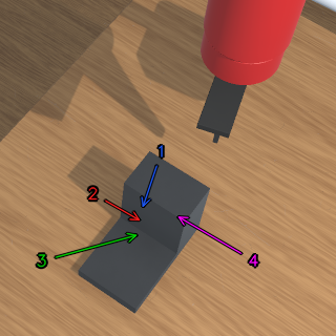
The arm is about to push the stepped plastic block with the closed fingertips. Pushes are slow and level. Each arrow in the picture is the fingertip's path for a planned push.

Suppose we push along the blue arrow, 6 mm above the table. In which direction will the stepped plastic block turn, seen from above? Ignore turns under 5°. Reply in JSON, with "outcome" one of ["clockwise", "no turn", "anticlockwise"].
{"outcome": "anticlockwise"}
